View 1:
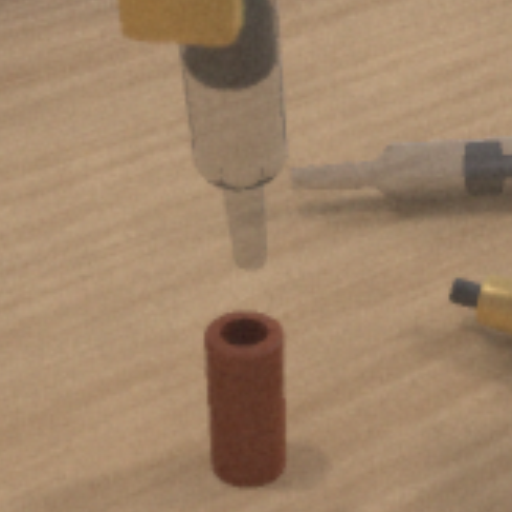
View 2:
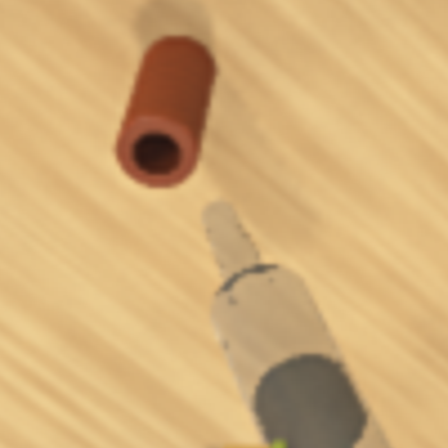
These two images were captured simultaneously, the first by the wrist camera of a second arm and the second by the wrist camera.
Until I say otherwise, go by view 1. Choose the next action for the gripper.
Swing the held workpiece's rear end 2.6 deg right and 19.0 deg to the far side, pivoting on its tip. Shift the held workpiece 0.1 cm left and 1.1 cm to the far side. Then guide it straight in.
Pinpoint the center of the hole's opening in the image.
(244, 332)
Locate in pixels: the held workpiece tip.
(250, 257)
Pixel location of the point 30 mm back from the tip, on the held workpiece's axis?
(234, 95)
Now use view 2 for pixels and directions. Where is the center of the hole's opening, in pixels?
(156, 153)
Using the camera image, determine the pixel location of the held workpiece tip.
(217, 215)
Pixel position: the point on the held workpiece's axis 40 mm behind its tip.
(312, 417)
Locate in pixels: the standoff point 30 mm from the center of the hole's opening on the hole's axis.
(124, 282)
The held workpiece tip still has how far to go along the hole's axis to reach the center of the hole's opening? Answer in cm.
2.0 cm
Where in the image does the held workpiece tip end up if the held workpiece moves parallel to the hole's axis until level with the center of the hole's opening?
(231, 135)
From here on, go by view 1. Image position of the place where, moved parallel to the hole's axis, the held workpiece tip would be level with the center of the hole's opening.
(253, 376)
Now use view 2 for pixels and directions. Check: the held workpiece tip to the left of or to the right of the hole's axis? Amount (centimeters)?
Right, 1.0 cm
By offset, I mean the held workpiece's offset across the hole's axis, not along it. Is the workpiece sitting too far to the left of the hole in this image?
No
